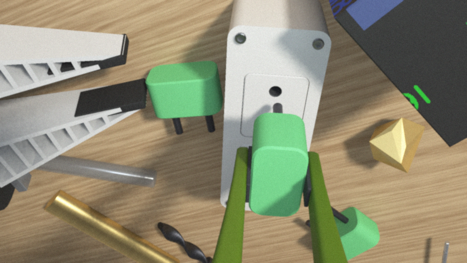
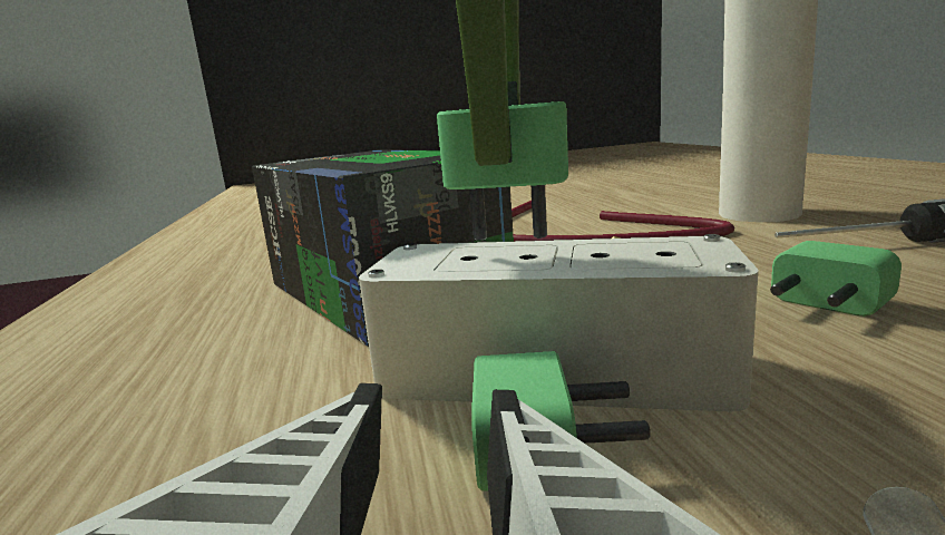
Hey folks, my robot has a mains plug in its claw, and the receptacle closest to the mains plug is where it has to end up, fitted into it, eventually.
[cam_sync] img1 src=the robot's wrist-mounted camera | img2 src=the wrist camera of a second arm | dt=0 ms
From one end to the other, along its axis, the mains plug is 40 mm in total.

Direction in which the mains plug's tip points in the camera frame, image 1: [0.07, -0.61, 0.79]
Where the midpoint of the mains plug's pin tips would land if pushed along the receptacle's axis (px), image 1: (275,115)
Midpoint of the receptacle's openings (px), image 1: (273,108)
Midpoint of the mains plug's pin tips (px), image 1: (275,123)
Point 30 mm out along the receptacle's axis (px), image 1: (273,150)
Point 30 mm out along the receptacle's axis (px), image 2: (491,161)
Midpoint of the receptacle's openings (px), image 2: (498,257)
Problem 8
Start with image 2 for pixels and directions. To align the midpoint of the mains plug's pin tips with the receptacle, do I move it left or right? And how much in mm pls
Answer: 4.1 mm left
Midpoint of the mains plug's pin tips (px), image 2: (510,238)
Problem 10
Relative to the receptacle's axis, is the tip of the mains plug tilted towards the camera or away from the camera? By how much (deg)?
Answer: 0.0 degrees
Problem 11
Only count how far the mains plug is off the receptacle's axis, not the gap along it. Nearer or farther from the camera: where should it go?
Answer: nearer
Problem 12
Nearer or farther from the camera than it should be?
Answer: farther
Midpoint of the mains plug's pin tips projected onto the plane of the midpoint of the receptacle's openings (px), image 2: (511,256)
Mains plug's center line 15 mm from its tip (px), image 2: (507,190)
